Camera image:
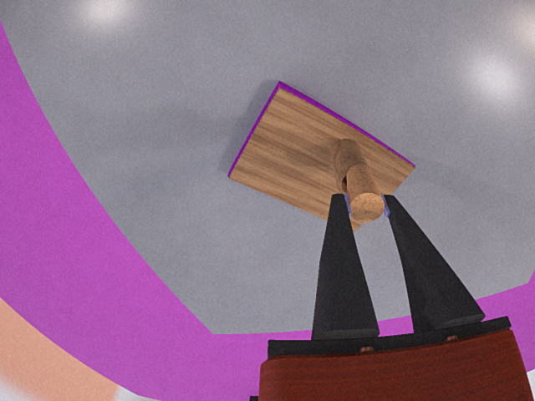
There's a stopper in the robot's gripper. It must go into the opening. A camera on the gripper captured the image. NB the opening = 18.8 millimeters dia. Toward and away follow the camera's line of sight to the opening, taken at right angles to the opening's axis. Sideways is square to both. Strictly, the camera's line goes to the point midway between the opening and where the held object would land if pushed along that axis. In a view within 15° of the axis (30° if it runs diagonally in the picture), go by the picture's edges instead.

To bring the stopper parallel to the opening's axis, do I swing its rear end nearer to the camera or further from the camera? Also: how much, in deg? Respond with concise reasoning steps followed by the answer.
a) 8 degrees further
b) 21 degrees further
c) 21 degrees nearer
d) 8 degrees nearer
If it were straight, the stopper would be seen about 38° from end-on
It's seen about 30° from end-on
Its rear end leans 38 - 30 = 8° nearer to the camera, so its tip points further from the camera
Answer: a

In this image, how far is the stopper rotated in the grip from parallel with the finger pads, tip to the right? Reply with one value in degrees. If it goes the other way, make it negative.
5

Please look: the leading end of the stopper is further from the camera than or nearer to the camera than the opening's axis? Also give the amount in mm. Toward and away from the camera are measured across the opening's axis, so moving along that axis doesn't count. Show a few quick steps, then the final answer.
Tip at (358, 175), opening at (355, 183)
Gap along the axis ≈ 2.2 mm
Pushed straight in, it lands at (358, 173)
Its miss has a component of 8.2 px nearer to the camera
Scale that way ≈ 1.21 px/mm
Offset = 8.2 / 1.21 = 6.8 mm
Answer: 6.8 mm nearer

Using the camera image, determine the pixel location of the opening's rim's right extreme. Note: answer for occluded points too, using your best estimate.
(368, 179)

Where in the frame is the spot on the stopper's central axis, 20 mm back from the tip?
(363, 192)

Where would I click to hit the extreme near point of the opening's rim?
(351, 172)

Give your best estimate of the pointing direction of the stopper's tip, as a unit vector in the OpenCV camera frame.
[0.13, -0.55, 0.82]

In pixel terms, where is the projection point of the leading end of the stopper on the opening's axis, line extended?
(355, 185)

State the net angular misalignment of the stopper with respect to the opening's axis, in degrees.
8
